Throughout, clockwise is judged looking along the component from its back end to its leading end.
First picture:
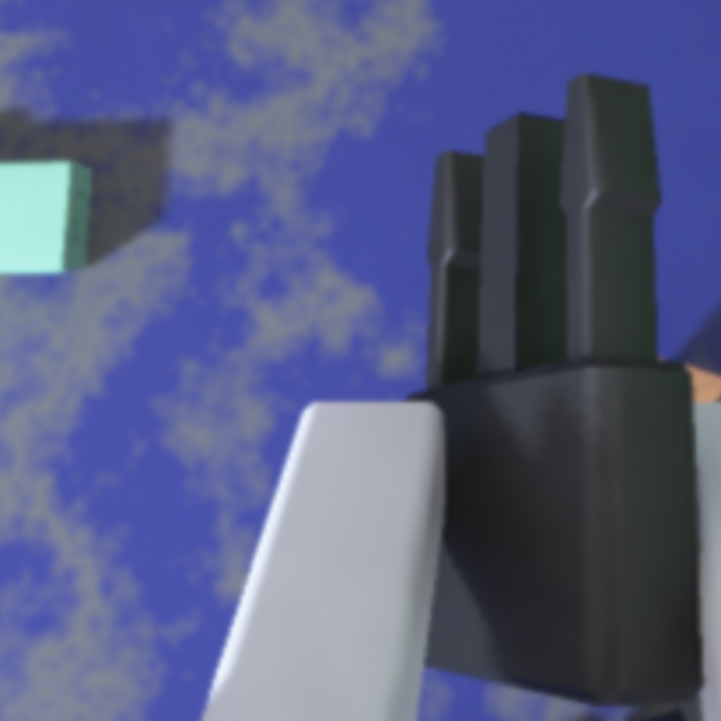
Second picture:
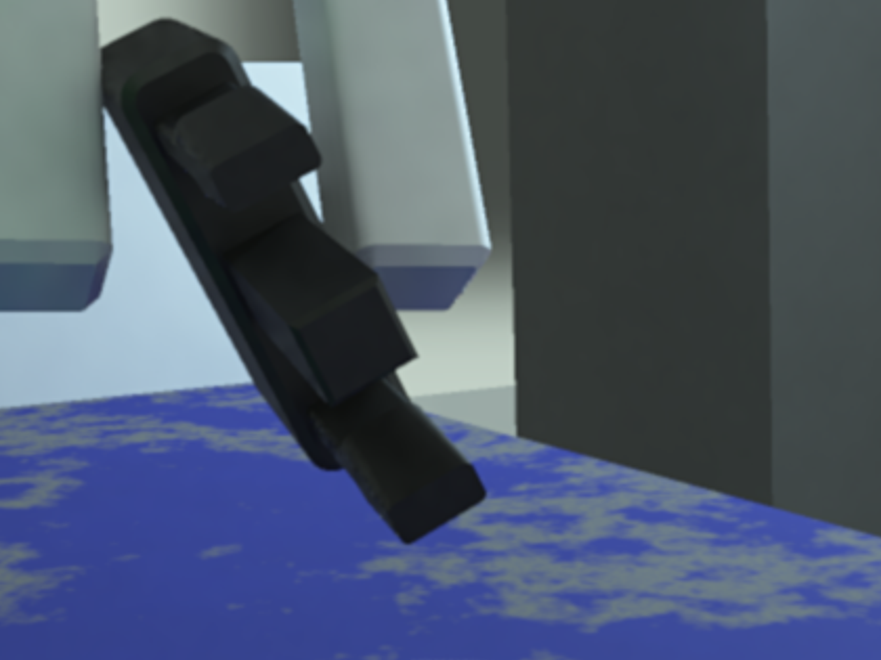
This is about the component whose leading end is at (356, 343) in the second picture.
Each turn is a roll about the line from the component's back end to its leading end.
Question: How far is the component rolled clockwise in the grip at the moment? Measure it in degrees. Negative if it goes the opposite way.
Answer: 30
